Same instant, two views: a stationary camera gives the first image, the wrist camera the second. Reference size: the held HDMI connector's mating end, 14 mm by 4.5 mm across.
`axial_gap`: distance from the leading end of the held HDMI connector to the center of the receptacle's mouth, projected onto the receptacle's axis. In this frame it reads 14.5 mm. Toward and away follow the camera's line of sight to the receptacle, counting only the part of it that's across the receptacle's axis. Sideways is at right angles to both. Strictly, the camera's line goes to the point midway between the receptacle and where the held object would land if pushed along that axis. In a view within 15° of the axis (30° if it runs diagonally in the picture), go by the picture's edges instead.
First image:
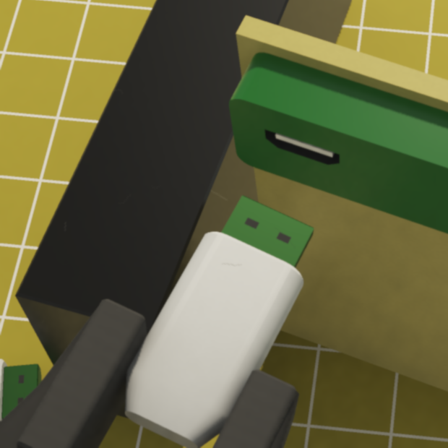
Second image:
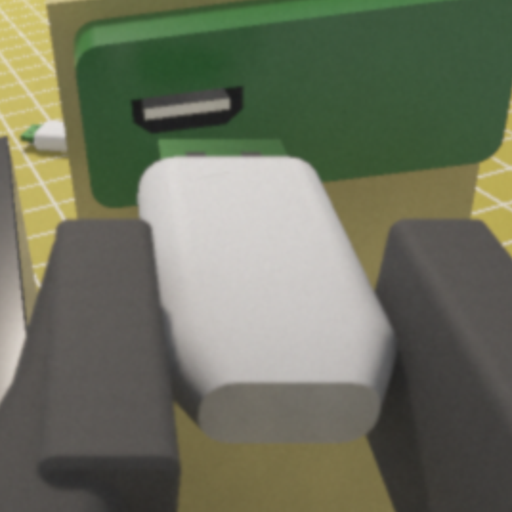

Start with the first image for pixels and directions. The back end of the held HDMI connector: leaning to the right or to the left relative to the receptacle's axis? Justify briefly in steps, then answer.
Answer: Tip at (277, 216)
30 mm back along its center line: (198, 362)
If it were straight, that would be at (206, 365)
The difference has a component of 8.4 px to the left
At about 6.05 px/mm, that's 8.4 / 6.05 = 1.4 mm
Its back end leans asin(1.4 / 30) = 3° that way, so its tip points to the right
Answer: Left
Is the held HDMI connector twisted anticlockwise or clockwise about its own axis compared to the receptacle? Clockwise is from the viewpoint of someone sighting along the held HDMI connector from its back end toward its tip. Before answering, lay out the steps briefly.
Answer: Across its tip, its midline runs from (242, 199) to (313, 232)
Matched to the receptacle, that would run from (242, 202) to (313, 230)
So it's rolled about 7° clockwise
Answer: Clockwise
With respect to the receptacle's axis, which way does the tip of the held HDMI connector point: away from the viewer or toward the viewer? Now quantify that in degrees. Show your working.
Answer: Tip at (277, 216)
30 mm back along its center line: (198, 362)
If it were straight, that would be at (206, 365)
The difference has a component of 0.8 px away from the viewer
At about 1.84 px/mm, that's 0.8 / 1.84 = 0.4 mm
Its back end leans asin(0.4 / 30) = 1° that way, so its tip points toward the viewer
Answer: Toward, 1°
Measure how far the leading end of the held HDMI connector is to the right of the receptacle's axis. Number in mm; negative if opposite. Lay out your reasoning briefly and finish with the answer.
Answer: Tip at (277, 216), receptacle at (302, 149)
Gap along the axis ≈ 14.5 mm
Pushed straight in, it lands at (309, 150)
Its miss has a component of 7.0 px to the right
Scale that way ≈ 5.49 px/mm
Offset = 7.0 / 5.49 = 1.3 mm
Answer: 1.3
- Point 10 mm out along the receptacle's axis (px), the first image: (280, 193)
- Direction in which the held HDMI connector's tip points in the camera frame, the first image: [0.40, -0.79, 0.46]
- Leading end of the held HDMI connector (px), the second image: (217, 156)
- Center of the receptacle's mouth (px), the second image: (187, 111)
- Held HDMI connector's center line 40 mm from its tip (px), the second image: (281, 387)
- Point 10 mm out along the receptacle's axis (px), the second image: (199, 143)
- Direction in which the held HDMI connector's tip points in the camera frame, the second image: [0.00, -0.57, 0.82]
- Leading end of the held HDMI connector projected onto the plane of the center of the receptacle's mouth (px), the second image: (198, 108)
